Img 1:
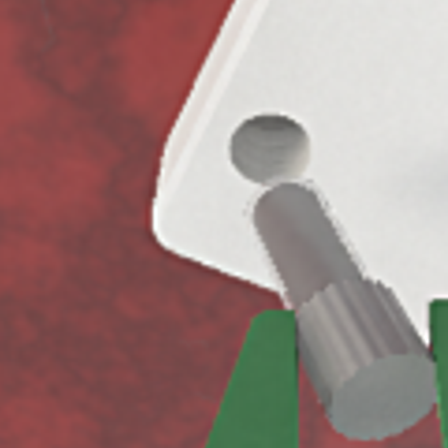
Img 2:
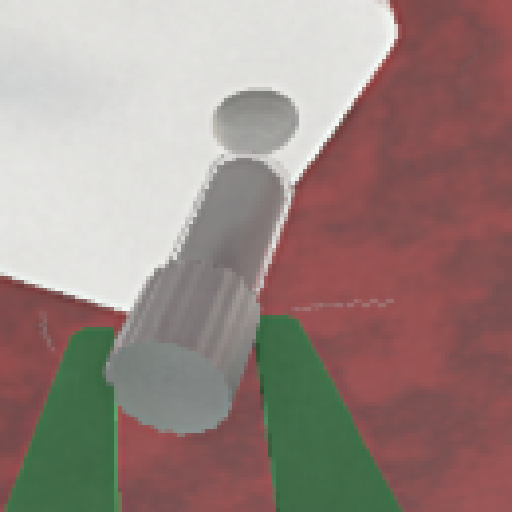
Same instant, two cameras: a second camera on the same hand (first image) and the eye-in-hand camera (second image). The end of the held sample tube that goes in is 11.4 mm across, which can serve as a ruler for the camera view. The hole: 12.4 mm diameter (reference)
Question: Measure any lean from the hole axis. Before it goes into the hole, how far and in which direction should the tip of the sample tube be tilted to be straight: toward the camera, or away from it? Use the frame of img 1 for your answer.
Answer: 5° away from the camera

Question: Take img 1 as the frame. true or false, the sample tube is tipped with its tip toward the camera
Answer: true
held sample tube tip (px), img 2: (251, 181)
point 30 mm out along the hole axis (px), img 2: (277, 281)

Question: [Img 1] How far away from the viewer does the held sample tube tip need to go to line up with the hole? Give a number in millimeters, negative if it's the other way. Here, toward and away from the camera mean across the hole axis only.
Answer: -1

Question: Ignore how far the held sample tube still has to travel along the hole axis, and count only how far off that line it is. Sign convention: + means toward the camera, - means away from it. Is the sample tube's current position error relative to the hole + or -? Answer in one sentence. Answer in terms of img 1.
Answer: The error is -.
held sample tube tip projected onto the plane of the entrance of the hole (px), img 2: (242, 116)
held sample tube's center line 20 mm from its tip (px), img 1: (330, 296)
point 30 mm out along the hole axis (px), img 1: (266, 266)
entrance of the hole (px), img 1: (270, 150)

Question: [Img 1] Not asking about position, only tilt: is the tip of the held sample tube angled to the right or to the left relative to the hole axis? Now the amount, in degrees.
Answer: 19° left

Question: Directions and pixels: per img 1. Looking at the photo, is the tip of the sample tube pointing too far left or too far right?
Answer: It's pointing too far left.

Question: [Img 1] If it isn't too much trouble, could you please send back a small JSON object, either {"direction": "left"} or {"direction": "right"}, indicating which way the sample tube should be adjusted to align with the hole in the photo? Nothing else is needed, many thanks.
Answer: {"direction": "left"}

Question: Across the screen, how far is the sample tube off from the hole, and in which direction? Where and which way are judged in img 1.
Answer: 2 mm to the right
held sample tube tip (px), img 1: (281, 205)
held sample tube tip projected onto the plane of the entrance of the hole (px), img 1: (282, 157)
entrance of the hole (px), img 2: (255, 122)

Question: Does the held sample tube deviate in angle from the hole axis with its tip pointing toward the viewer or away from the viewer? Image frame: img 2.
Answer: away

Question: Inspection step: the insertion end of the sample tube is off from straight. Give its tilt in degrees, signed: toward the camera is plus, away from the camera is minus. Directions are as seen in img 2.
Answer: -9°

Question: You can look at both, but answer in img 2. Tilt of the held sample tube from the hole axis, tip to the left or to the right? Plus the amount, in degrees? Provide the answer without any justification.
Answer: 17° right
